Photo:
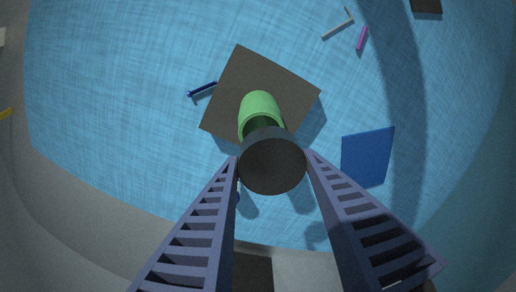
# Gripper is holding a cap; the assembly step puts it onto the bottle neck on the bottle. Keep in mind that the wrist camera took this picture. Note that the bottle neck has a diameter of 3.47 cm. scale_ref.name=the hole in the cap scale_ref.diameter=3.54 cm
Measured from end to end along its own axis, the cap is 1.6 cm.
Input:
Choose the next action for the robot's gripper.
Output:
Move the cap 3 mm left and 3 mm to the near side. Then slide it straight on.
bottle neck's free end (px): (261, 133)
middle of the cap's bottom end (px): (269, 154)
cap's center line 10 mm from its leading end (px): (271, 163)
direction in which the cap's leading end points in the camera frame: [-0.05, -0.47, 0.88]
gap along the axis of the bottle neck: 25 mm
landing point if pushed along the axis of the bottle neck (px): (266, 136)
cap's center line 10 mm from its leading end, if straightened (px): (271, 163)
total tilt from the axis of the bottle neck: 1°
